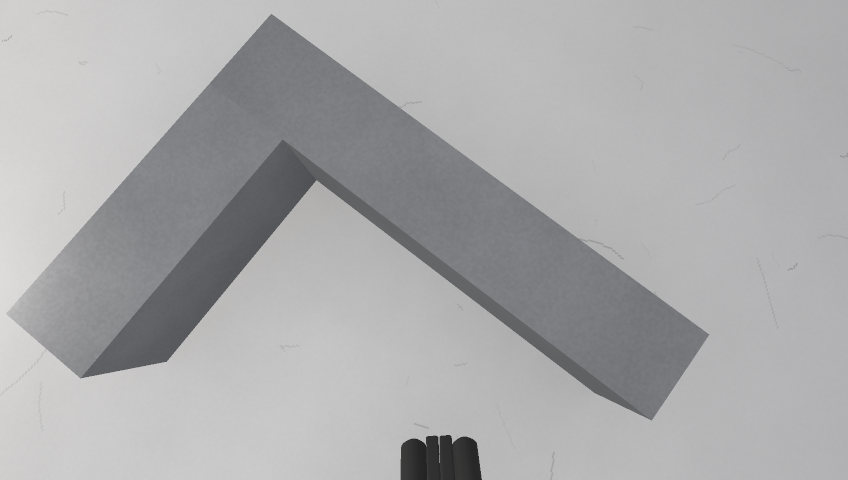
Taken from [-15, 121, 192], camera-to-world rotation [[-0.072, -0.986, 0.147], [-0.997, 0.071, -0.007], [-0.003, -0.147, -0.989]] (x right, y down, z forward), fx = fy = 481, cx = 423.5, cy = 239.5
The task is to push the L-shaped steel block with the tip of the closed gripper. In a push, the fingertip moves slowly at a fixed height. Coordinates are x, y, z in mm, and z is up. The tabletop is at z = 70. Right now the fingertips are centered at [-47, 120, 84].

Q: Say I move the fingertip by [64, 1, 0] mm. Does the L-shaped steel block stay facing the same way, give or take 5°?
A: No
